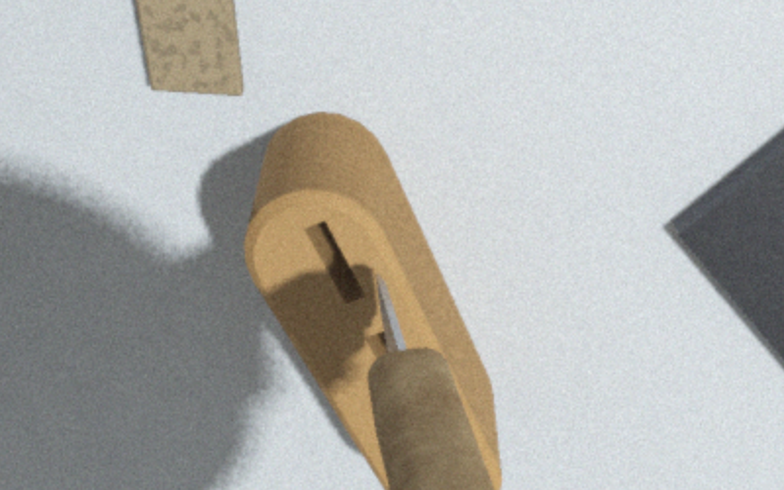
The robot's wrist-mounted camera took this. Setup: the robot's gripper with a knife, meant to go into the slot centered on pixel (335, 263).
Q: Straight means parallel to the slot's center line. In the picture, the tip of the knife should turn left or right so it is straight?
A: right

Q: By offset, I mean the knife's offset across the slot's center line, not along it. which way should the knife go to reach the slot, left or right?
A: left

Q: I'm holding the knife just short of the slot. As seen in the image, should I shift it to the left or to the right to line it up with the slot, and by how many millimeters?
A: To the left, 7.7 mm

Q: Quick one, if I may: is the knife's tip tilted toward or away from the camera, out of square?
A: Away

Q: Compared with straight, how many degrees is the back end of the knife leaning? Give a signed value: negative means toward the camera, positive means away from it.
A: -5°

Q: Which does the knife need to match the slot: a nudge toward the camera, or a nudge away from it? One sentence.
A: It needs a nudge toward the camera.

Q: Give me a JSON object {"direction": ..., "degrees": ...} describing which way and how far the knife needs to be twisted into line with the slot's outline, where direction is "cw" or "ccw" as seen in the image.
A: {"direction": "ccw", "degrees": 18}

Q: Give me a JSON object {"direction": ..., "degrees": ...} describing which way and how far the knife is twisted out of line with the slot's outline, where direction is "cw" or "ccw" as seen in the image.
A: {"direction": "cw", "degrees": 18}
